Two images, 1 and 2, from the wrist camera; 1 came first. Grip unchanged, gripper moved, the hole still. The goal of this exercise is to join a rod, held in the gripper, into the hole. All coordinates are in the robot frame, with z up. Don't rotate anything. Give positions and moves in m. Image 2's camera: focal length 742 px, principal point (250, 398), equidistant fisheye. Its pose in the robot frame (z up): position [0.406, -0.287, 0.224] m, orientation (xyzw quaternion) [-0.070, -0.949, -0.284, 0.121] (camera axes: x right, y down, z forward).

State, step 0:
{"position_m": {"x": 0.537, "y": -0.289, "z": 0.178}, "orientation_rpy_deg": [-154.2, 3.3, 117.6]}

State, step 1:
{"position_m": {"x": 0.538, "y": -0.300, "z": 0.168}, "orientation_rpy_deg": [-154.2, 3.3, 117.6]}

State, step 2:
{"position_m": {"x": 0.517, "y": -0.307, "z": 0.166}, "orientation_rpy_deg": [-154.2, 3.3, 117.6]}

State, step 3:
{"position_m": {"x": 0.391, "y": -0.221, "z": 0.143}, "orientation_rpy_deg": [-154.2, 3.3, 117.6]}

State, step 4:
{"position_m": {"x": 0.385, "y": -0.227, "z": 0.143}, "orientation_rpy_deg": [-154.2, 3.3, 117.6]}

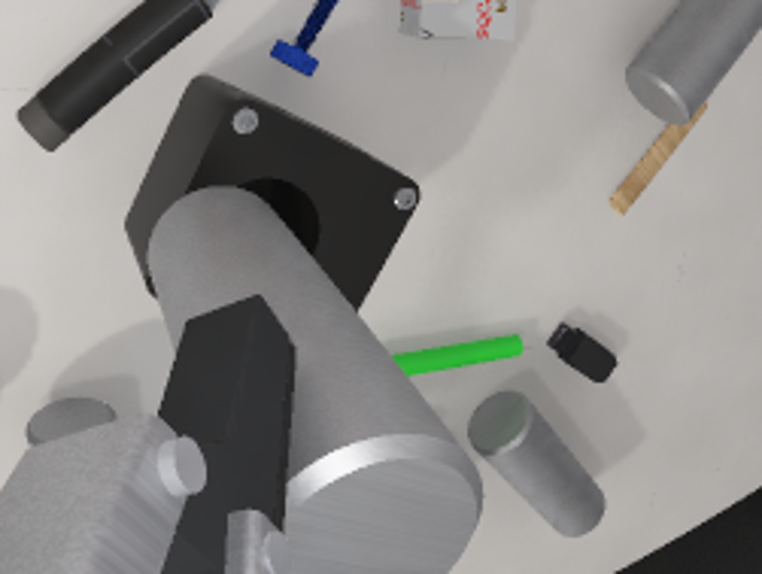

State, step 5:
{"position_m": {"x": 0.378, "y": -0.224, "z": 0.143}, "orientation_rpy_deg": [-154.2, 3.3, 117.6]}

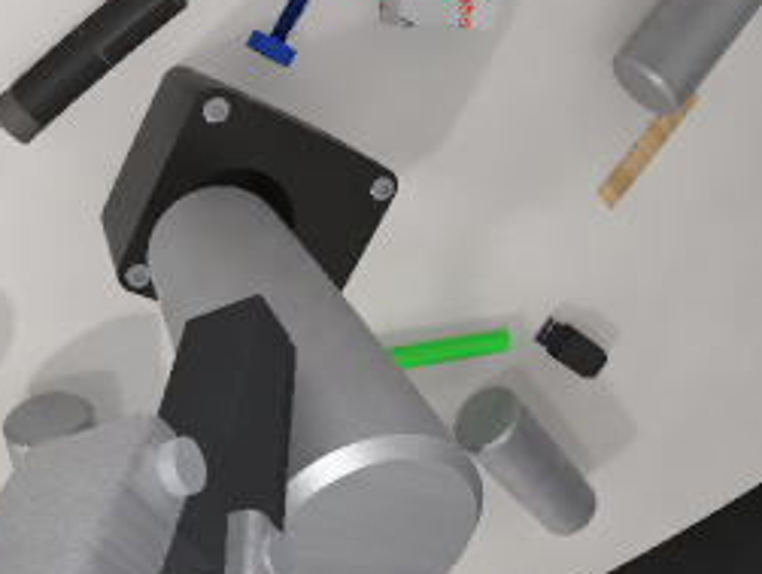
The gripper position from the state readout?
{"x": 0.378, "y": -0.224, "z": 0.143}
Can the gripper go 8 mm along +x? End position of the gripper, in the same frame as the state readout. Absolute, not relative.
{"x": 0.386, "y": -0.224, "z": 0.143}
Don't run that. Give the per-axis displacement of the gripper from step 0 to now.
{"x": -0.159, "y": 0.065, "z": -0.035}
